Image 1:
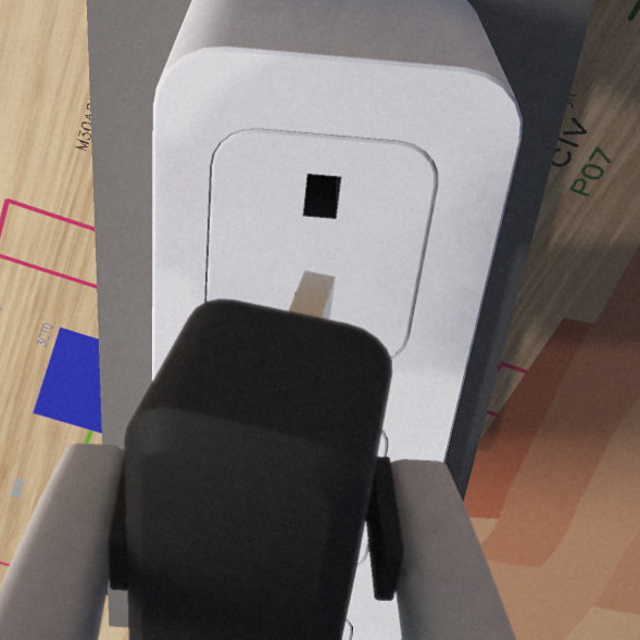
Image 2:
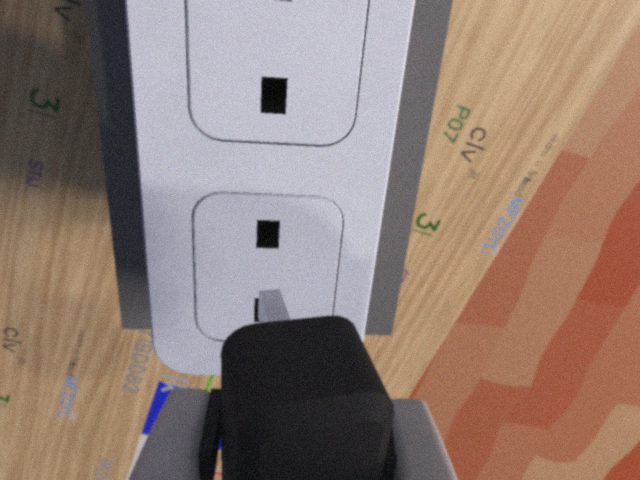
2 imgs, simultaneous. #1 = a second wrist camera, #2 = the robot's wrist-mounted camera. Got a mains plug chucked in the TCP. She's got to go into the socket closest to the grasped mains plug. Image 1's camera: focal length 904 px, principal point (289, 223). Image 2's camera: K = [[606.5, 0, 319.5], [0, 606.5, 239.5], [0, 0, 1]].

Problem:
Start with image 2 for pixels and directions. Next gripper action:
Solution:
Tilt the mains plug's back end 12° left, pivoting on its leading end. Then guide it straight in.
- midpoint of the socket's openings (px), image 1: (315, 256)
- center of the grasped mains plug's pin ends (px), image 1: (310, 357)
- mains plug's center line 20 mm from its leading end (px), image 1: (274, 463)
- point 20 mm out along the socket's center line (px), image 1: (314, 334)
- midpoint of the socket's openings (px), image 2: (266, 273)
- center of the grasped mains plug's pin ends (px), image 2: (266, 344)
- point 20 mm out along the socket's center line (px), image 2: (264, 327)
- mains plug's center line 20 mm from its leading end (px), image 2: (287, 418)
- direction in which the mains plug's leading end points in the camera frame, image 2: [-0.26, -0.51, 0.82]
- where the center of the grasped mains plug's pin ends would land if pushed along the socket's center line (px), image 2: (268, 274)
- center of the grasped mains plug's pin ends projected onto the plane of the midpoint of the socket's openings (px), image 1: (312, 255)
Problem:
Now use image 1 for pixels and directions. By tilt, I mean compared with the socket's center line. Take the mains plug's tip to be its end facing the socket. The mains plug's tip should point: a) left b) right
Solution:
a
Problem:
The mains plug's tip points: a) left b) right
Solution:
b
